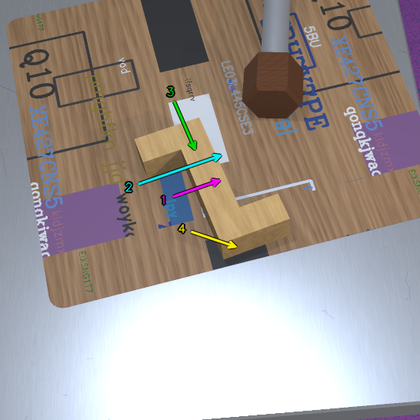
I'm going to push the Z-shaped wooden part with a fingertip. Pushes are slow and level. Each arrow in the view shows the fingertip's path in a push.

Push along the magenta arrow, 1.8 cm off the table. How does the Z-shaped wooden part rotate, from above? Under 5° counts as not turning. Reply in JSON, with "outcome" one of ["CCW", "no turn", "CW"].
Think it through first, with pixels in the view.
The push goes from (173, 196) to (218, 180).
In the view, it goes mostly right.
The center of mass is at (211, 186).
The push's line passes through the center of mass.
Pushing right, through the center of mass, slides it with almost no turn.
Answer: {"outcome": "no turn"}
